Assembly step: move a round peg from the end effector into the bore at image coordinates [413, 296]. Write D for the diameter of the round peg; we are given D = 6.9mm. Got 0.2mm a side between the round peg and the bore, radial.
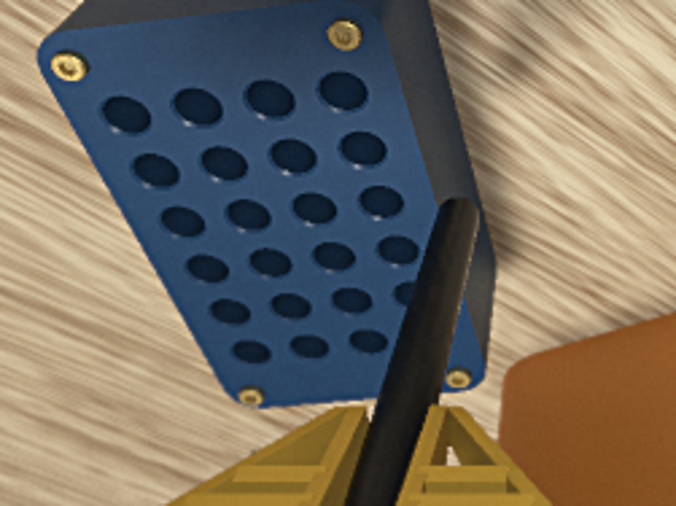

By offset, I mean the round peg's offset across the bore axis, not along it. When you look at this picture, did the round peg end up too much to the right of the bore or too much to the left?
right
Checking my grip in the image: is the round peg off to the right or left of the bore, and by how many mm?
Right, 4.9 mm
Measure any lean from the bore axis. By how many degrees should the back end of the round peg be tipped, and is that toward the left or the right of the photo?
3°, toward the right.
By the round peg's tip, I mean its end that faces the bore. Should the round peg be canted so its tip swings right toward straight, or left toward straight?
Left
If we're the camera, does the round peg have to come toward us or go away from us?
away from us
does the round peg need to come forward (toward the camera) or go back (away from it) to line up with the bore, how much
back, 26.1 mm
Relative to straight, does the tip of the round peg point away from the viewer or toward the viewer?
away
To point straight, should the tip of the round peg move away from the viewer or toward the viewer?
toward
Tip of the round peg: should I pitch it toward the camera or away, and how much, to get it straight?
Toward, 13°
